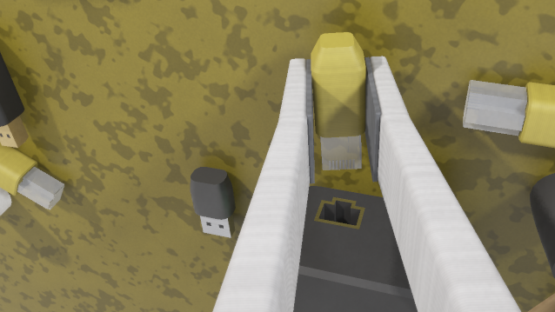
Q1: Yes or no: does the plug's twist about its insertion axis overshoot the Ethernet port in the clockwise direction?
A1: No
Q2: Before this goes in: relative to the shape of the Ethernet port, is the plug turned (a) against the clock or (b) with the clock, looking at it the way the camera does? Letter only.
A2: a
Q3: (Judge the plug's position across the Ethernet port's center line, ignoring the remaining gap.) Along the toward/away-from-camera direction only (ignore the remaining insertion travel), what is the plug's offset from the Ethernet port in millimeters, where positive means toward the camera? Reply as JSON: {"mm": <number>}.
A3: {"mm": -4}
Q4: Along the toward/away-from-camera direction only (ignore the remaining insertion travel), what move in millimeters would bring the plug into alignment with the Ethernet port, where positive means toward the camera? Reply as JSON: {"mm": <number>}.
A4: {"mm": 4}
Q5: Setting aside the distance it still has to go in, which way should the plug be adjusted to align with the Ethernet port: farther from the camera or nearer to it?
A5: Nearer
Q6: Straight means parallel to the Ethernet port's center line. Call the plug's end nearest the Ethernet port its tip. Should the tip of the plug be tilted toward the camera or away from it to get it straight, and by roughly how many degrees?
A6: Toward the camera, 2°
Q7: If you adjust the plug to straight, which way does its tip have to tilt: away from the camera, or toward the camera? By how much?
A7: Toward the camera, 2 degrees
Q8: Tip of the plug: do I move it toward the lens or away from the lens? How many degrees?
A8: Toward the lens, 2°
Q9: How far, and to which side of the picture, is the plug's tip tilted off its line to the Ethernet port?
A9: 2° to the right
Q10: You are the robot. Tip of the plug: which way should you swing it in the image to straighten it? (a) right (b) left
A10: b
